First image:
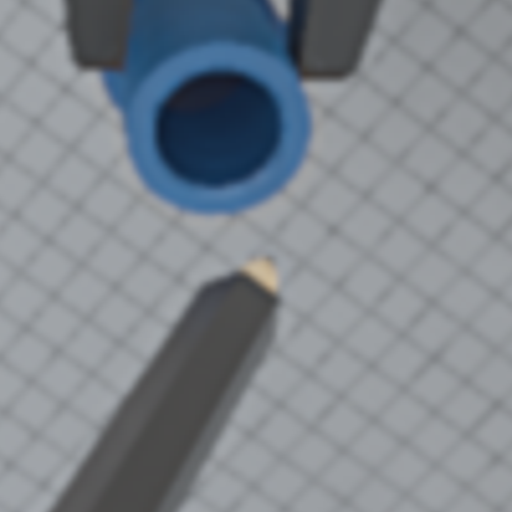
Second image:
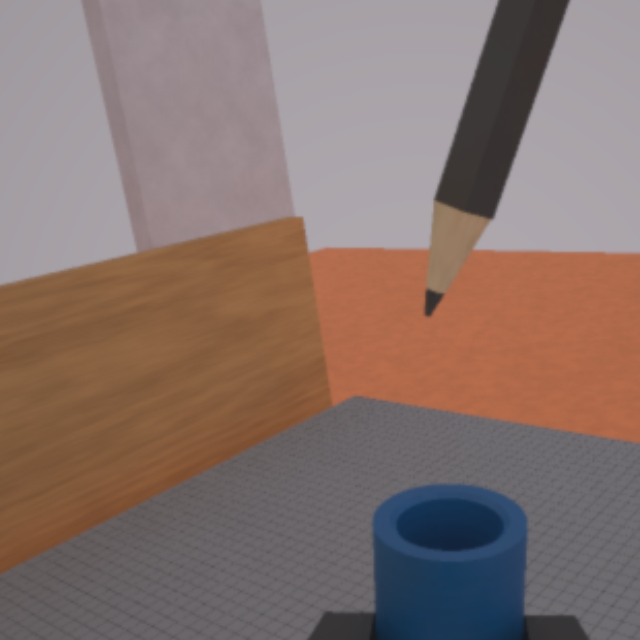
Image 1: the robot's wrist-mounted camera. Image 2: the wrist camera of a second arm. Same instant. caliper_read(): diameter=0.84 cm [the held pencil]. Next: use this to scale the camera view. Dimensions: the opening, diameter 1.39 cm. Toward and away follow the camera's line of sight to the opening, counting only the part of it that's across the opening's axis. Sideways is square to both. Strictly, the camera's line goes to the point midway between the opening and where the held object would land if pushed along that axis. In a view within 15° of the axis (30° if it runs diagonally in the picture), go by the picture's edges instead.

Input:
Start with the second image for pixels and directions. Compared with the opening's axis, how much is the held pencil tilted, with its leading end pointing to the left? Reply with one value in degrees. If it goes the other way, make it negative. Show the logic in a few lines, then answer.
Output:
Leading end at (427, 315)
30 mm back along its center line: (509, 69)
If it were straight, that would be at (425, 55)
The difference has a component of 84.1 px to the right
At about 8.92 px/mm, that's 84.1 / 8.92 = 9.4 mm
Its tail end leans asin(9.4 / 30) = 18° that way, so its leading end points to the left
So: 18

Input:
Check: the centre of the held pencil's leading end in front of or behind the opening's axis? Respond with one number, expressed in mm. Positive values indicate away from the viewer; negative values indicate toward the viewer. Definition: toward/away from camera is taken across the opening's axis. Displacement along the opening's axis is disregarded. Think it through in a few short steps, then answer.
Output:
The second image: leading end at (427, 315), opening at (449, 519)
The first image: leading end at (269, 259), opening at (218, 131)
Let g be the gap along the axis, d the offset away from the second image's camera, and s the offset to the right in the second image
s ≈ -2.8 mm
In the second image it looks 24.7 mm out along the axis: 0.87 g + 0.49 d + 0.01 s = 24.7
In the first image it looks 13.7 mm out along the axis: 0.32 g + 0.87 d - 0.37 s = 13.7
Solving: g = 25.5 mm, d = 5.2 mm
So: 5.2

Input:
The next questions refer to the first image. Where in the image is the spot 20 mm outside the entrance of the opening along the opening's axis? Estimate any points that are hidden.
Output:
(238, 190)

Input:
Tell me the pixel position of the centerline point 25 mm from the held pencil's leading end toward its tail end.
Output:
(211, 355)

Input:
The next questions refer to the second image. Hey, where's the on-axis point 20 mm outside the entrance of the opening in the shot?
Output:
(450, 371)

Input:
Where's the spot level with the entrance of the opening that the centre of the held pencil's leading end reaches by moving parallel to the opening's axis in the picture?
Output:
(428, 499)

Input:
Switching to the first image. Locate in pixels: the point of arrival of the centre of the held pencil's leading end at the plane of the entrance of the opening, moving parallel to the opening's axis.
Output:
(240, 177)

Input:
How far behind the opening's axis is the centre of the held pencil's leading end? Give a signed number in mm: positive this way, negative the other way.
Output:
5.9

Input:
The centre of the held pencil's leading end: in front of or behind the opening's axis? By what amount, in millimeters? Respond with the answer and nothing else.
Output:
5.9 mm behind
